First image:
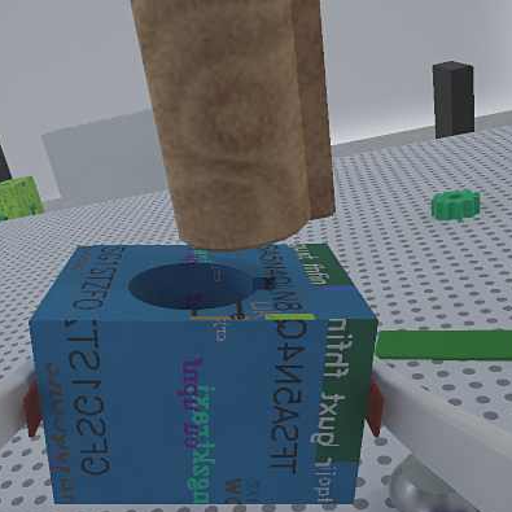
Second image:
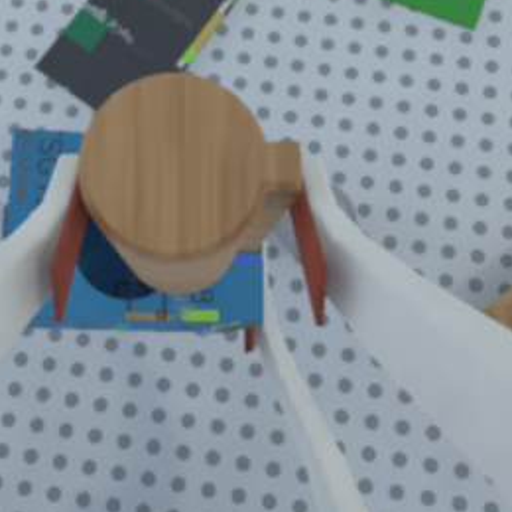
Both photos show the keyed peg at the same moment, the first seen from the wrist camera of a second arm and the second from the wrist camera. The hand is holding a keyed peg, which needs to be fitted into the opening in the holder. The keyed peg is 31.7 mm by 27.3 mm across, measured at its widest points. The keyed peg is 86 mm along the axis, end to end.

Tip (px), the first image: (244, 228)
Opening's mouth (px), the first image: (192, 283)
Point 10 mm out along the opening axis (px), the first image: (191, 238)
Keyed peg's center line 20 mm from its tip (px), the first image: (229, 129)
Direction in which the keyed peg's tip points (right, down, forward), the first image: [0.18, 0.88, 0.44]
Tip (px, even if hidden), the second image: (179, 235)
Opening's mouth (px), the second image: (128, 243)
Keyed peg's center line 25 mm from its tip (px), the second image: (178, 221)
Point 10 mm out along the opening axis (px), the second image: (132, 237)
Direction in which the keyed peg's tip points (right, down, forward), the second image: [0.02, 0.24, 0.97]
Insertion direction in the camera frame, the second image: [-0.15, 0.28, 0.95]
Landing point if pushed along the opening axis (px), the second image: (171, 243)
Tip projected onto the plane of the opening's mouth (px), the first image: (243, 282)
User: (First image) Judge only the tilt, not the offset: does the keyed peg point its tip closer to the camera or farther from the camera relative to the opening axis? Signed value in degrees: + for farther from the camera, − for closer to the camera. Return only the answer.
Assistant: 3
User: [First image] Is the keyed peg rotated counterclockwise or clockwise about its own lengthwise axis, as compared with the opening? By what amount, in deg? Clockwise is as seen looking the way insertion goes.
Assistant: 0°
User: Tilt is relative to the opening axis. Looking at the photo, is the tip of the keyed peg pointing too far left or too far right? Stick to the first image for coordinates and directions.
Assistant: It's pointing too far right.
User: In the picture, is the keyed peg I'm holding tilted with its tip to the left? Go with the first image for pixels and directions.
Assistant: No
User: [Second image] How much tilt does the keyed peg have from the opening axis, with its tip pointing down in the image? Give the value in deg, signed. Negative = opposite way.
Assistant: -3
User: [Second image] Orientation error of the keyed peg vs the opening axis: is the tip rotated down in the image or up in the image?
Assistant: Up
